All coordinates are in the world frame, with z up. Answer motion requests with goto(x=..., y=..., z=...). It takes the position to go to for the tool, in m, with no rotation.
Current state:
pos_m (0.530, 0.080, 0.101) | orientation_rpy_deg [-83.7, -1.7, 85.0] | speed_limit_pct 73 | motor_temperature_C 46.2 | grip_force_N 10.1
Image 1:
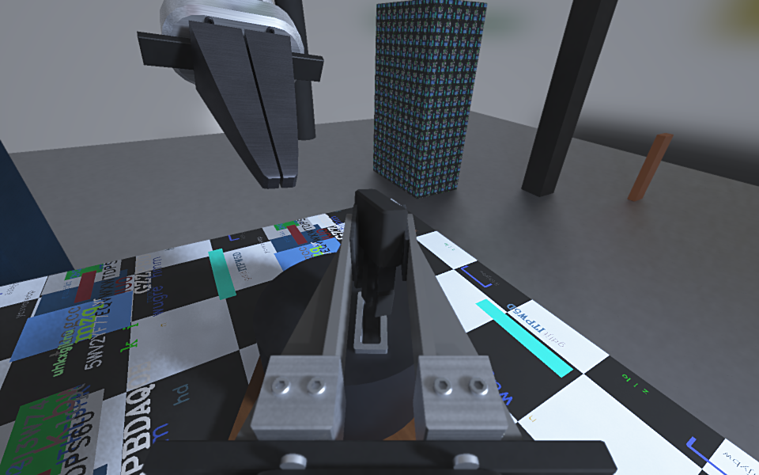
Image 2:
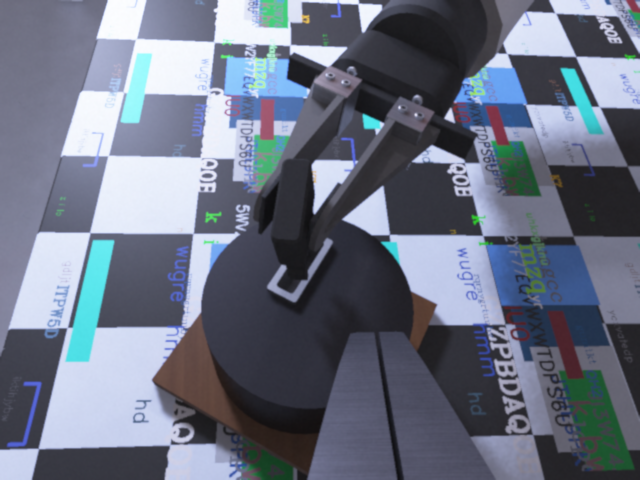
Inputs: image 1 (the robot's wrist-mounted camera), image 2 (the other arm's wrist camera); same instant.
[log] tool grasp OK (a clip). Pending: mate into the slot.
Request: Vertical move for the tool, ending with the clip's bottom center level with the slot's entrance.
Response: goto(x=0.530, y=0.080, z=0.089)
